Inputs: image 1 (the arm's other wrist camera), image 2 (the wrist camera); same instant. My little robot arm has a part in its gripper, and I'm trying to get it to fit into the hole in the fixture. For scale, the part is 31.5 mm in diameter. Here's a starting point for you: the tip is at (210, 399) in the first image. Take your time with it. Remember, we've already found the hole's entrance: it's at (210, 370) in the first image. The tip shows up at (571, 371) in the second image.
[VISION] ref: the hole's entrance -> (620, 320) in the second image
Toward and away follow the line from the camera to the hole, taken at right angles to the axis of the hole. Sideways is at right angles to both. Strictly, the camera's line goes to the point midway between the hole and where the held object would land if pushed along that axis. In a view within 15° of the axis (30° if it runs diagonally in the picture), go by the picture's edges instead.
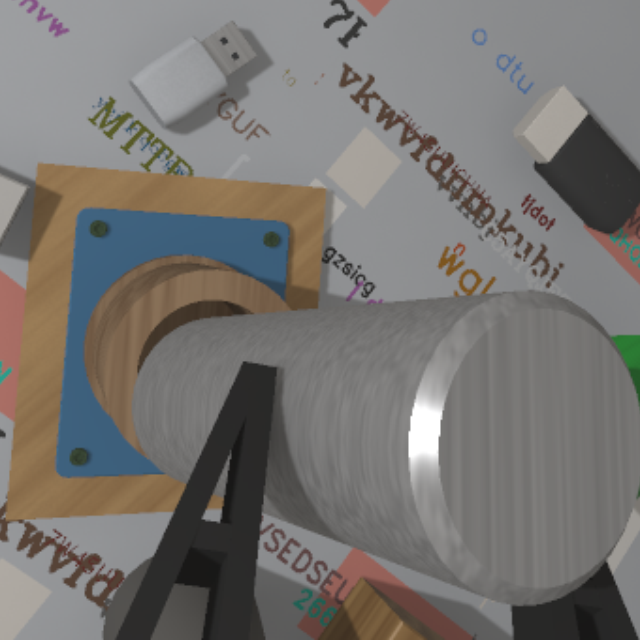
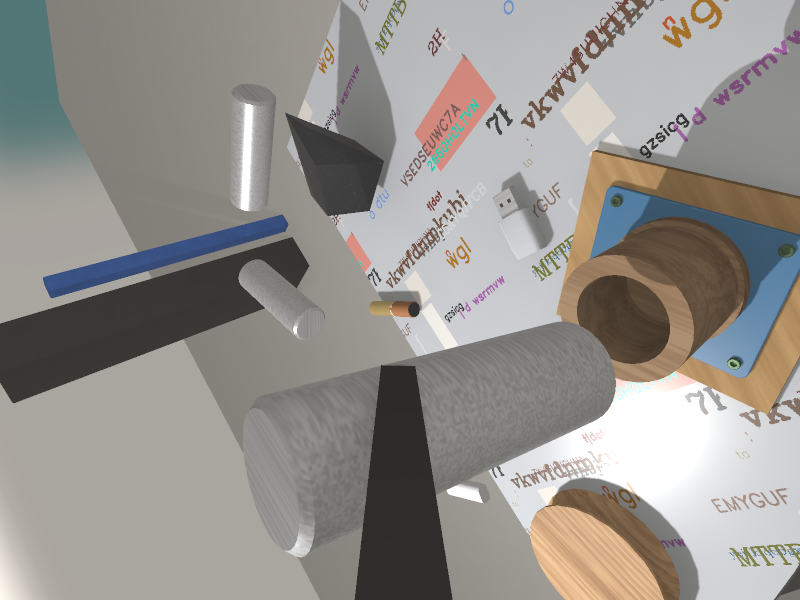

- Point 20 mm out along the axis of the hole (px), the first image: (227, 385)
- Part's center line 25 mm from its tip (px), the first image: (263, 406)
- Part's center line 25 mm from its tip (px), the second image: (517, 390)
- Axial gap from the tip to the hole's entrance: 30 mm
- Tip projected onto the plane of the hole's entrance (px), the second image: (619, 334)
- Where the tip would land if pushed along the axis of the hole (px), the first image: (186, 375)

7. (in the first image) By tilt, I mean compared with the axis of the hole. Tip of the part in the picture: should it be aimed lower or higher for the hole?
higher

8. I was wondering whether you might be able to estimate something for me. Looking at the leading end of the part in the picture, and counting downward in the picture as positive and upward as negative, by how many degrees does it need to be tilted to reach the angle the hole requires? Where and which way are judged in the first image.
-6.8°

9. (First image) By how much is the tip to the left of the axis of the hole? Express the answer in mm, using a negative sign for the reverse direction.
5

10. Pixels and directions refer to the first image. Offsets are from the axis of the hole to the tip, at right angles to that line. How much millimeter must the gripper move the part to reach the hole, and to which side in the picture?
5 mm to the right

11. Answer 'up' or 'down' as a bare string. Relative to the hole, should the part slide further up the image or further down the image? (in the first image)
up

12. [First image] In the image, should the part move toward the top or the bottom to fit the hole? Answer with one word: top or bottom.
top

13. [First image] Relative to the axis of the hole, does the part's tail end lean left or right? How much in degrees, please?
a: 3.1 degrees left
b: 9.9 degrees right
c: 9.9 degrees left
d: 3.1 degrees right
b

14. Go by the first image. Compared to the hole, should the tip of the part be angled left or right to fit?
Right.

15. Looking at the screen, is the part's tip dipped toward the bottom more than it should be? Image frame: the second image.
Yes

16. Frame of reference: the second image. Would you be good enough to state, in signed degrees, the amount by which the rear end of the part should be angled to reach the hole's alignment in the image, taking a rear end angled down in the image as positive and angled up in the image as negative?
+11.1°
